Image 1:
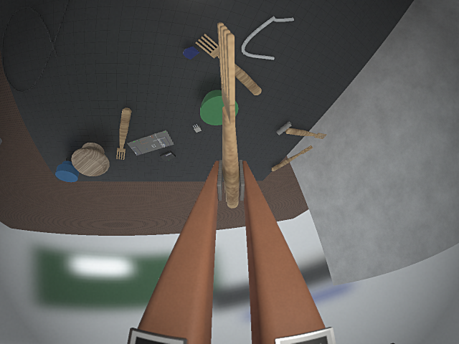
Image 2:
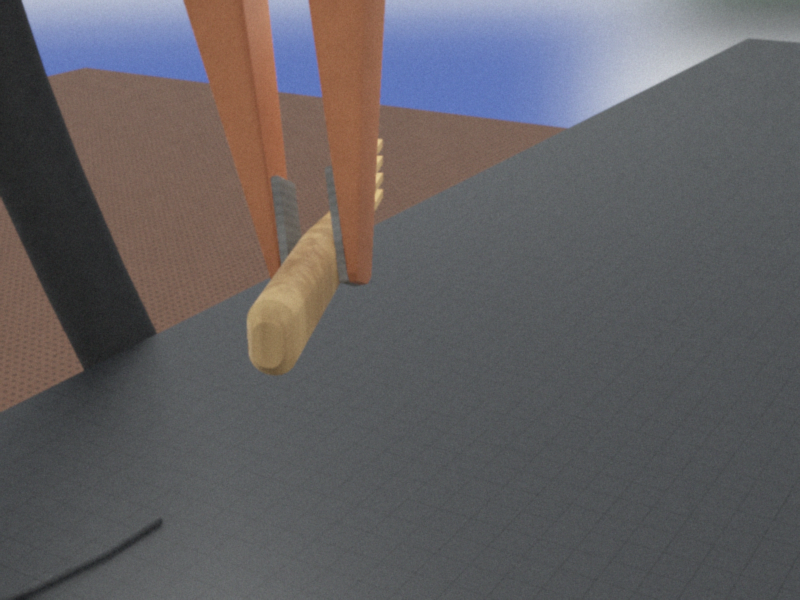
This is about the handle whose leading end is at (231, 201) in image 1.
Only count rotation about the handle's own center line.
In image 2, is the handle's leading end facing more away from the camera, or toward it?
toward

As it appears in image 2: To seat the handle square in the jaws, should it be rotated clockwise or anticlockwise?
anticlockwise

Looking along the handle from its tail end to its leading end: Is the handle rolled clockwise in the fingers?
no
